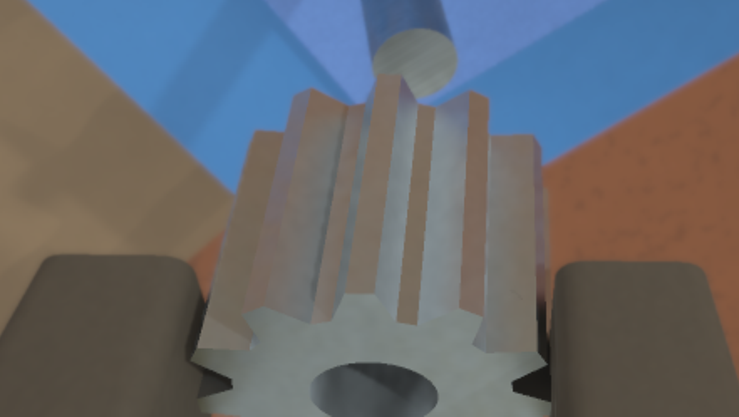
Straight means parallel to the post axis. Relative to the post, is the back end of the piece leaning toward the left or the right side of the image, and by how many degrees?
Toward the left side, 13 degrees
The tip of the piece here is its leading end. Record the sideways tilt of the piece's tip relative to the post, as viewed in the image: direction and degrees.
Right, 13°
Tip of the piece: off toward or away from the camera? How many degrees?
Toward, 8°
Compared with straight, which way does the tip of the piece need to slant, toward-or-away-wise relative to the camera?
Away from the camera
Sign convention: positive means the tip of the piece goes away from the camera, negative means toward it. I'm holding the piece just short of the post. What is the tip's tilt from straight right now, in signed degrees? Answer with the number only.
-8
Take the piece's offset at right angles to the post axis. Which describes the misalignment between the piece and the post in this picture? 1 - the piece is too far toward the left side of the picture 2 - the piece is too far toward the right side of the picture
1
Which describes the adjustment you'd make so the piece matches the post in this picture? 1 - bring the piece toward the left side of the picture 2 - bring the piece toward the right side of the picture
2
